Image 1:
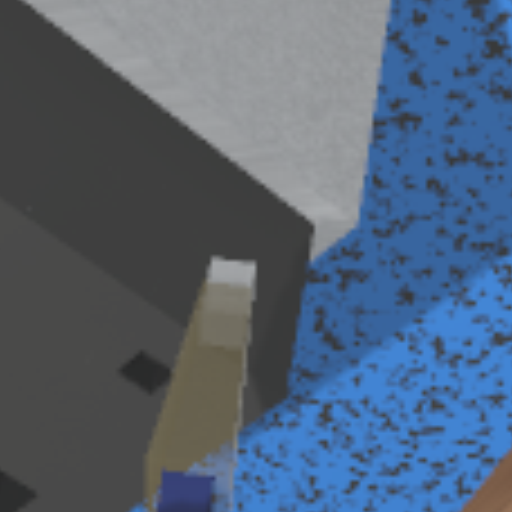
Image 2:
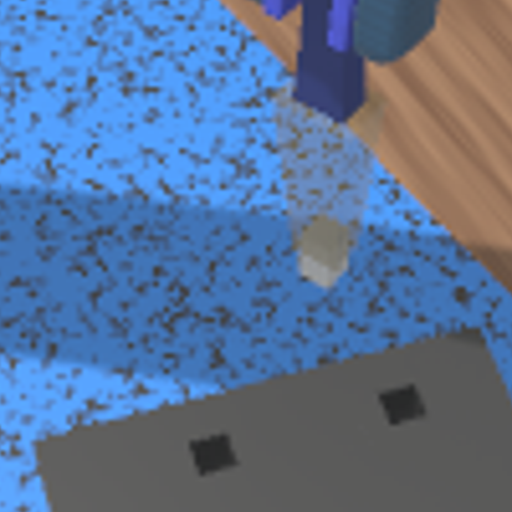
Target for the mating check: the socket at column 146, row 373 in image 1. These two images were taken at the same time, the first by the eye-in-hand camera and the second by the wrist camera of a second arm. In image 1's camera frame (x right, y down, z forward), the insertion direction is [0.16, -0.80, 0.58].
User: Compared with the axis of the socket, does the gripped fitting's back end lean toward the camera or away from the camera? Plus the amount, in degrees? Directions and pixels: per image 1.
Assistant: 0.0°
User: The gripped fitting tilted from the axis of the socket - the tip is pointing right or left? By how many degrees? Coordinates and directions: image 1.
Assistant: 0.0°
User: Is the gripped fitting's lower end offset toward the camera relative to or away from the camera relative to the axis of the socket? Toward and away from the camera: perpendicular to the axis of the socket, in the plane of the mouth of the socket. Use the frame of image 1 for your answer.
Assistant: toward
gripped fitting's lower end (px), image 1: [233, 276]
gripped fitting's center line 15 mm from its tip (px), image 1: [211, 384]
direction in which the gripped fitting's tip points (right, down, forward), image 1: [0.16, -0.80, 0.58]
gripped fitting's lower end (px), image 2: [323, 271]
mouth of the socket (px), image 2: [403, 404]
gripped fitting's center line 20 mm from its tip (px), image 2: [327, 158]
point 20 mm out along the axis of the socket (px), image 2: [414, 301]
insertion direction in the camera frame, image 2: [0.00, 0.44, 0.90]
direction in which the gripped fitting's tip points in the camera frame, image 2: [0.00, 0.44, 0.90]
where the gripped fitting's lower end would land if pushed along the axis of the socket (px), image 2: [323, 286]
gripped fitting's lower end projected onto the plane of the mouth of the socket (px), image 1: [237, 256]
